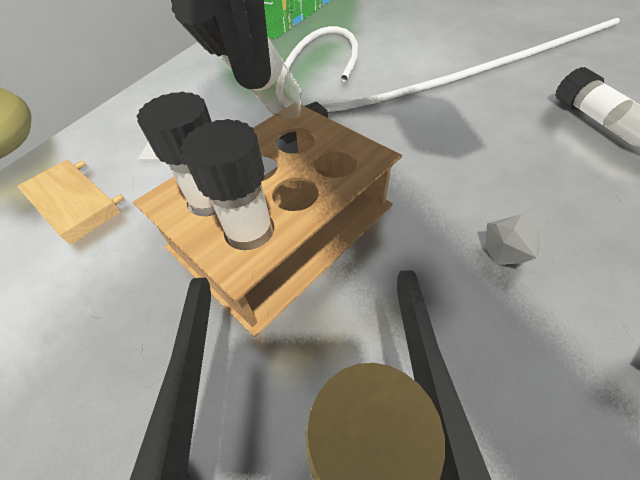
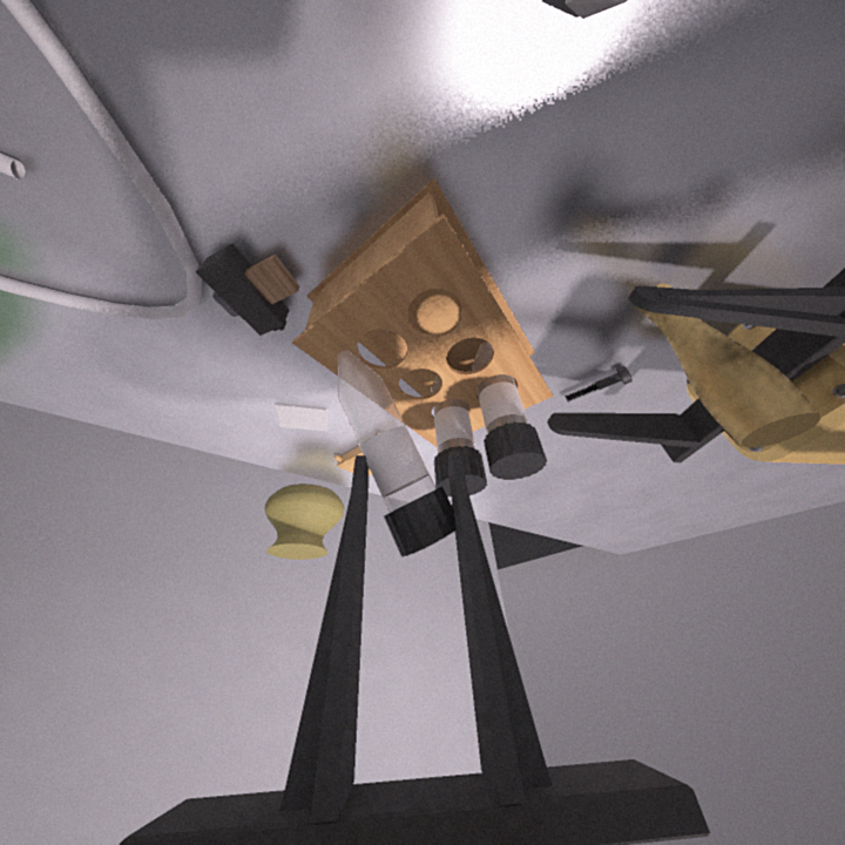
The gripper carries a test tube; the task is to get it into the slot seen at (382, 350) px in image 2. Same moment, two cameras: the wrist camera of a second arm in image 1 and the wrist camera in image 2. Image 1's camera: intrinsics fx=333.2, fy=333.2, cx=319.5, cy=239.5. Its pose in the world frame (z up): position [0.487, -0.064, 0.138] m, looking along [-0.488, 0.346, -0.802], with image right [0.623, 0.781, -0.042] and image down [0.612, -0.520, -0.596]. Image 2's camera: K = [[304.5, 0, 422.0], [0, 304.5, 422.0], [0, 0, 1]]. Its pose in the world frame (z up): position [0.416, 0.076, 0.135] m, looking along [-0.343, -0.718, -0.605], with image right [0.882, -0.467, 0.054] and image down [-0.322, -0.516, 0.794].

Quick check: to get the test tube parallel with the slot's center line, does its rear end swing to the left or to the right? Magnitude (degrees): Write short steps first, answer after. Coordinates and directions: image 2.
Tip at (344, 353)
50 mm back along its center line: (399, 470)
If it were straight, that would be at (326, 467)
The difference has a component of 73.7 px to the right
At about 3.17 px/mm, that's 73.7 / 3.17 = 23.2 mm
Its rear end leans asin(23.2 / 50) = 28° that way, so its tip points to the left
Final answer: 28° left
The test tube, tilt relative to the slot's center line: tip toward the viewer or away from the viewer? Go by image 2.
toward
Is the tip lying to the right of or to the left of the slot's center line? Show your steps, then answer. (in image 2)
Tip at (344, 353), slot at (382, 350)
Gap along the axis ≈ 4.8 mm
Pushed straight in, it lands at (345, 345)
Its miss has a component of 37.5 px to the left
Scale that way ≈ 2.55 px/mm
Offset = 37.5 / 2.55 = 14.7 mm
Final answer: left
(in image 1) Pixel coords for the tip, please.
(296, 114)
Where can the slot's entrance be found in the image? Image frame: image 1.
(295, 140)
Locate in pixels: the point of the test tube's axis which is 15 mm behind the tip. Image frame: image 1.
(284, 99)
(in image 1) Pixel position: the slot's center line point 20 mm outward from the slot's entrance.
(291, 103)
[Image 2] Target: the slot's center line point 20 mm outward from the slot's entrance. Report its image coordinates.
(381, 385)
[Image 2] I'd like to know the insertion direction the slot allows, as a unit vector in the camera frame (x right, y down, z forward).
[-0.05, -0.79, 0.61]
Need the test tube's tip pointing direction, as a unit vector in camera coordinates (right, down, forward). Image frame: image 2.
[-0.44, -0.87, 0.22]
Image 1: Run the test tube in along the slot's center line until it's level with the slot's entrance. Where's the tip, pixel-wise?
(297, 122)
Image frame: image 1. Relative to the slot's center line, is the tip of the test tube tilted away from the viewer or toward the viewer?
away
